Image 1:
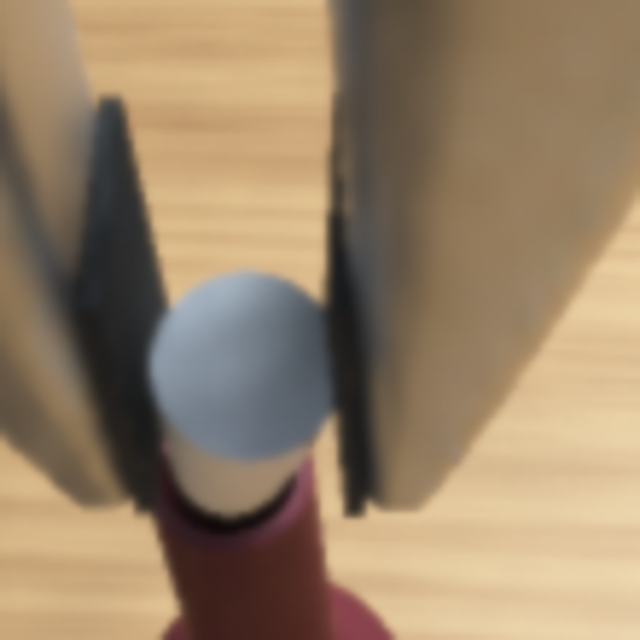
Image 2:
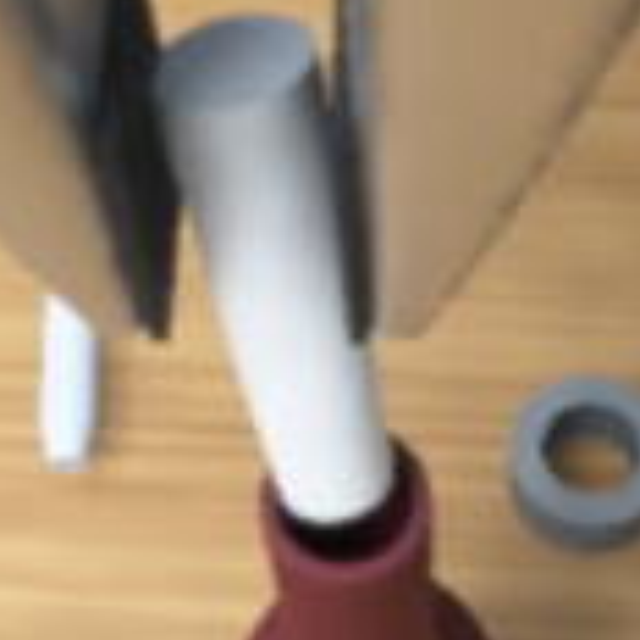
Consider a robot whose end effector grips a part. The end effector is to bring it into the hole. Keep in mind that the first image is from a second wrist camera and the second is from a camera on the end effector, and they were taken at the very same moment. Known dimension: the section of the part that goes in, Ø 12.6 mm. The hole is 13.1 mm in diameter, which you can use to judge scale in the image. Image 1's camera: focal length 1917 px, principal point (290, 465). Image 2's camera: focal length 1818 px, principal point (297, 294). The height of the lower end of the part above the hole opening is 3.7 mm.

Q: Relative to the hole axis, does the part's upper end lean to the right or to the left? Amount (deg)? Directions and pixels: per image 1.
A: right, 3°
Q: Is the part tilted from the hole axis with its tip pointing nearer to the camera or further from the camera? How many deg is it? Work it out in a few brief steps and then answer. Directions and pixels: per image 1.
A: Tip at (230, 457)
30 mm back along its center line: (241, 402)
If it were straight, that would be at (192, 273)
The difference has a component of 120.4 px nearer to the camera
At about 10.9 px/mm, that's 120.4 / 10.9 = 11.0 mm
Its upper end leans asin(11.0 / 30) = 22° that way, so its tip points further from the camera
So: further, 22°
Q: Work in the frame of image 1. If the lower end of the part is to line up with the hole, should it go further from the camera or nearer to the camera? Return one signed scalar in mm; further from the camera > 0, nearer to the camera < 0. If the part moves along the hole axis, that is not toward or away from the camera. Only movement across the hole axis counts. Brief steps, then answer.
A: Image 1: tip at (230, 457), hole at (228, 472)
Image 2: tip at (336, 477), hole at (344, 498)
Let g be the gap along the axis, d the offset away from image 1's camera, and s the offset to the right in image 1
s ≈ 0.5 mm
In image 1 it looks 1.3 mm out along the axis: 0.48 g + 0.88 d = 1.3
In image 2 it looks 2.0 mm out along the axis: 0.4 g - 0.91 d - 0.09 s = 2.0
Solving: g = 3.8 mm, d = -0.6 mm
So: 0.6
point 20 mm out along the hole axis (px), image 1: (204, 360)
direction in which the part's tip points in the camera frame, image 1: [-0.06, 0.14, 0.99]
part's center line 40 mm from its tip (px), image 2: (244, 112)
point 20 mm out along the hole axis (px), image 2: (333, 400)
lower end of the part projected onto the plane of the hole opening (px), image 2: (338, 494)
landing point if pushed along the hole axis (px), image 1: (234, 476)
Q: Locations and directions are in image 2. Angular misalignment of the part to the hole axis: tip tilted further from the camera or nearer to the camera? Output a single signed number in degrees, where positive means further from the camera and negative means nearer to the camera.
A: -21
